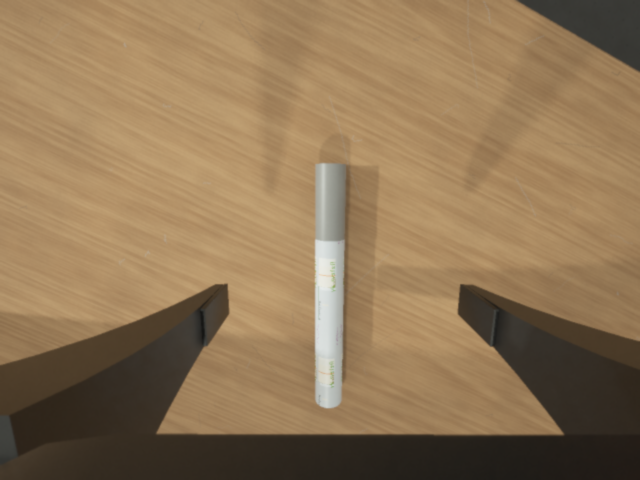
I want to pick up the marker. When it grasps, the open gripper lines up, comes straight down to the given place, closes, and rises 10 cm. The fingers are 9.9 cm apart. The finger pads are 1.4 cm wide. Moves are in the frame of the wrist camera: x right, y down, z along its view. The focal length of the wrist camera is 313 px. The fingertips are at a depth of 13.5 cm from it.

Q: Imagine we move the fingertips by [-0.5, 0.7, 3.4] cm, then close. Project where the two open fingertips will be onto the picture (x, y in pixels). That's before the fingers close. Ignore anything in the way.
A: [238, 299] and [421, 299]

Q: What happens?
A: The fingers miss it, and close on air.

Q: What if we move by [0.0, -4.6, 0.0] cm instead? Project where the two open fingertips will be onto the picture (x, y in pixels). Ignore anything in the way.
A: [229, 192] and [458, 192]

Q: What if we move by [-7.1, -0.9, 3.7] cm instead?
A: [120, 270] and [299, 270]
